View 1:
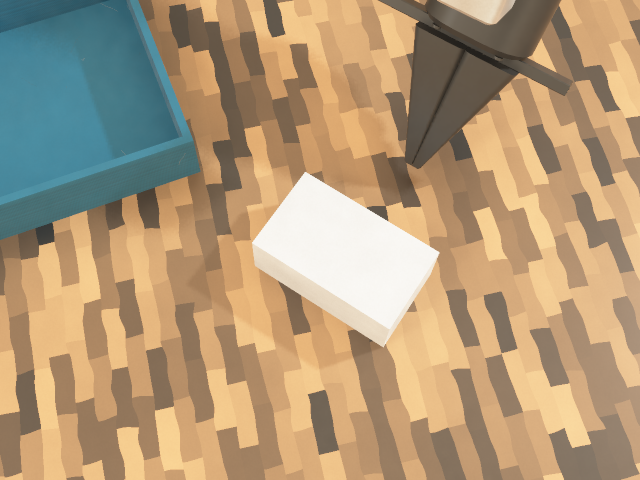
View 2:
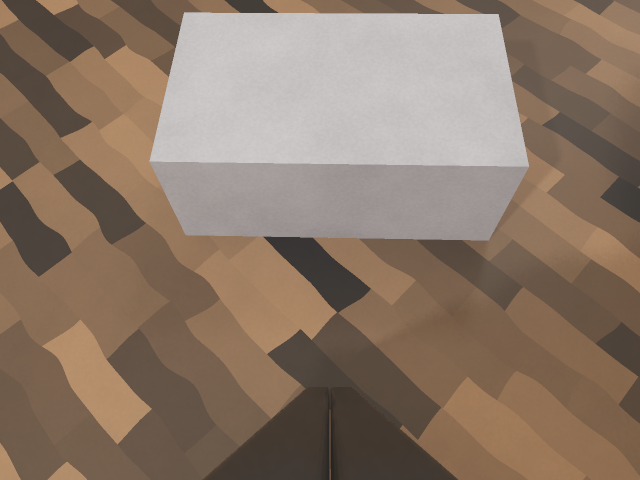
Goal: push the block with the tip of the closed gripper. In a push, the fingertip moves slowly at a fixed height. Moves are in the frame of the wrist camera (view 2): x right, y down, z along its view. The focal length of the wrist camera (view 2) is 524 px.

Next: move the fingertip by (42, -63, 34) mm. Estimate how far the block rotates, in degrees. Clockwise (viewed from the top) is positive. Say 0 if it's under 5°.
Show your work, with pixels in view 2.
The push goes from (329, 401) to (482, 130).
In view 2, it goes mostly up.
The center of mass is at (337, 127). Projected to the push's height, it's at (337, 135).
The push's line passes right of the center of mass.
Pushing up, right of the center of mass, turns it counterclockwise.
Answer: -30

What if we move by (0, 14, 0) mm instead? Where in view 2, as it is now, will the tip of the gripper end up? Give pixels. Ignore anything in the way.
(331, 472)
